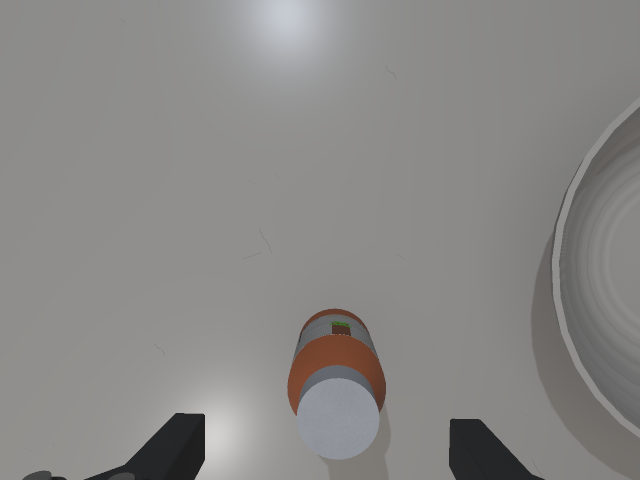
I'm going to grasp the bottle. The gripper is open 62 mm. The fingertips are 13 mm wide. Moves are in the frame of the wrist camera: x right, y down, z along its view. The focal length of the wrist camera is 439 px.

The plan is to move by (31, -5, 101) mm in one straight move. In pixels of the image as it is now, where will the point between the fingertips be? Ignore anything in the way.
(386, 335)

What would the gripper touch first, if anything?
The bottle

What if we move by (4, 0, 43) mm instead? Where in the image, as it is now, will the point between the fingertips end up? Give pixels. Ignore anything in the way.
(334, 384)

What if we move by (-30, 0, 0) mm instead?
(209, 440)

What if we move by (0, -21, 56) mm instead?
(324, 317)

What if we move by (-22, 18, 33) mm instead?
(258, 448)
